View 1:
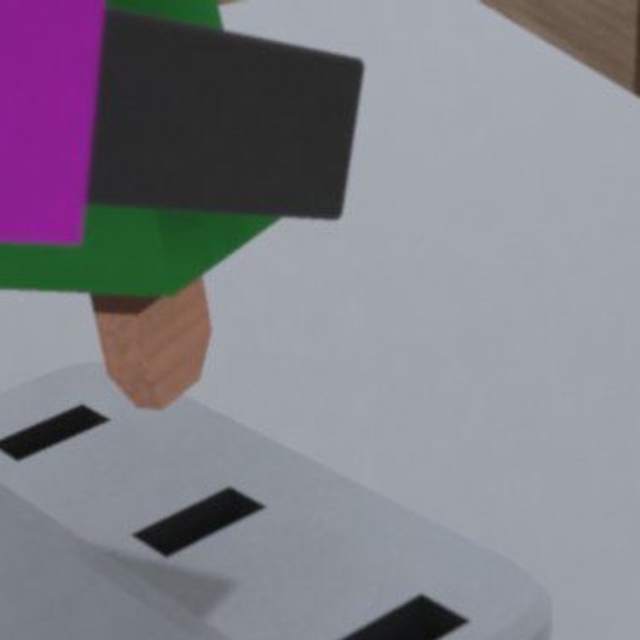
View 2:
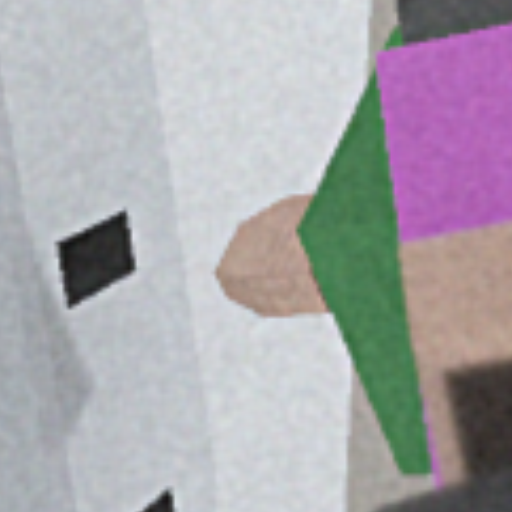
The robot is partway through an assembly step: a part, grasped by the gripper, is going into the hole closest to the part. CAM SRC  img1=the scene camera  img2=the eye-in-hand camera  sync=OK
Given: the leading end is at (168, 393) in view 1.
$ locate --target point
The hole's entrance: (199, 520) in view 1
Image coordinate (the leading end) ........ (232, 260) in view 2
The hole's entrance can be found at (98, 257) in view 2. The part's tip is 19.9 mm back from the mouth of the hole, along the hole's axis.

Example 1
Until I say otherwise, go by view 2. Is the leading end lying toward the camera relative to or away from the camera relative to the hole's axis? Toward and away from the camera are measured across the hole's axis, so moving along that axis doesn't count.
Toward
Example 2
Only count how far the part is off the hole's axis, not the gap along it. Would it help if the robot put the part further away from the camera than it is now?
Yes
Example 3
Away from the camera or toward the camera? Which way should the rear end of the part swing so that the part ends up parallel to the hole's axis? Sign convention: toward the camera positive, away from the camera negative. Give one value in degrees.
-1
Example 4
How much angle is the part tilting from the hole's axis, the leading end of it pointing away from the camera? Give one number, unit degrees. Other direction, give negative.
1
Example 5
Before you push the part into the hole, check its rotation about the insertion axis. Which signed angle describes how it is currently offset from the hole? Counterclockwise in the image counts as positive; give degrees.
+23°
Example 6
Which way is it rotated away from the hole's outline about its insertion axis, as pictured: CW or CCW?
CCW
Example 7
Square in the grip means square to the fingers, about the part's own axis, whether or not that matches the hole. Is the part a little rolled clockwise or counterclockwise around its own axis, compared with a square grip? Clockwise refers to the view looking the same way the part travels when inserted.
Counterclockwise
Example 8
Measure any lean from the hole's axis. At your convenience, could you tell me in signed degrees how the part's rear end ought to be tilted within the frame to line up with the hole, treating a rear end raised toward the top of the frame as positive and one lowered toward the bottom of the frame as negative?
-4°
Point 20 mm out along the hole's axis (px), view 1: (179, 387)
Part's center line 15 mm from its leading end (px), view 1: (146, 280)
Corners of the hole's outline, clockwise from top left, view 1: (130, 534), (229, 486), (267, 507), (166, 558)
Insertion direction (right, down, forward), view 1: [0.12, 0.81, 0.57]
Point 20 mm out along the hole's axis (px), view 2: (240, 255)
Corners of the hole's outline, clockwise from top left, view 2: (55, 243), (126, 208), (136, 271), (67, 310)
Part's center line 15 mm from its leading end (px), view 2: (347, 249)
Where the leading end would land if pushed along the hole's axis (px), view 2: (90, 262)
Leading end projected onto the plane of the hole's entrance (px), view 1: (188, 526)
